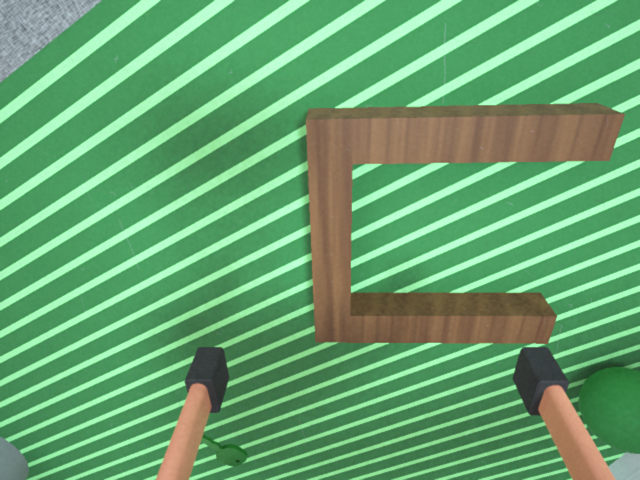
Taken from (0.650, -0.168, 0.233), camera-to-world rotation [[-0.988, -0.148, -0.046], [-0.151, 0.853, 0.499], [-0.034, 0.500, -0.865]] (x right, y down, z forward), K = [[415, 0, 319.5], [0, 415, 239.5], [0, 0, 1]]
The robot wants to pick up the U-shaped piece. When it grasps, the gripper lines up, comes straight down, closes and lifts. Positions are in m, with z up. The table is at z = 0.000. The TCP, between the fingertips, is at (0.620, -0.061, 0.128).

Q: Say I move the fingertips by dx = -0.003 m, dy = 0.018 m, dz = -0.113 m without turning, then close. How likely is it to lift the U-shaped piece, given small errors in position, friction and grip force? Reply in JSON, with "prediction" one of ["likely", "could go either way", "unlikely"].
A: {"prediction": "likely"}

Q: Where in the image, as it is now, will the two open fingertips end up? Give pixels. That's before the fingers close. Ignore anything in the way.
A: (272, 244) and (438, 242)

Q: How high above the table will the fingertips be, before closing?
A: 0.015 m
